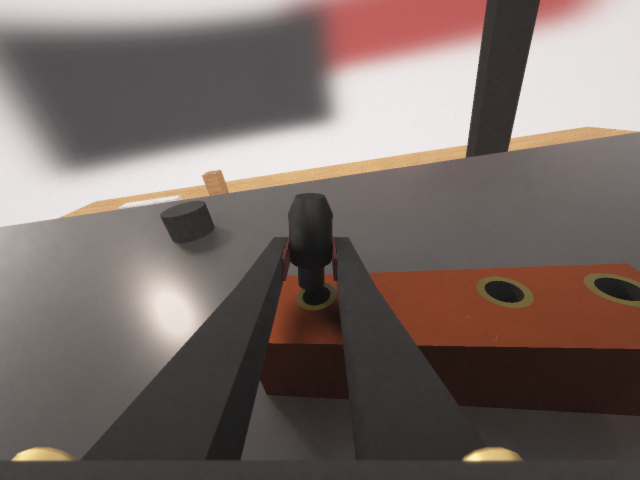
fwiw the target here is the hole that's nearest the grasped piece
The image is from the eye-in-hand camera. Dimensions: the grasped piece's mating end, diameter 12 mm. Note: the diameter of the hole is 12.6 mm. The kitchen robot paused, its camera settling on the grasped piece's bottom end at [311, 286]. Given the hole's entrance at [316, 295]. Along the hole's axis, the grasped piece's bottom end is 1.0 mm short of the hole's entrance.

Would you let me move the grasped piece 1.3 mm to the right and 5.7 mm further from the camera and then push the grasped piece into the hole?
No. That move goes the wrong way. Tilt the grasped piece's upper end 9 deg to the left and 6 deg nearer to the camera, pivoting on its tip. Shift the grasped piece 1.3 mm to the right and 5.7 mm nearer to the camera. Then guide it straight in.
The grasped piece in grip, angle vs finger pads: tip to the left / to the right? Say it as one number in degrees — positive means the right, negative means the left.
0
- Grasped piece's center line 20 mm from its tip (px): [310, 246]
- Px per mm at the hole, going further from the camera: 1.5
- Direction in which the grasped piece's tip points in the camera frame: [0.00, 0.93, 0.38]
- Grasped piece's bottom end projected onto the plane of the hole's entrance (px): [311, 287]
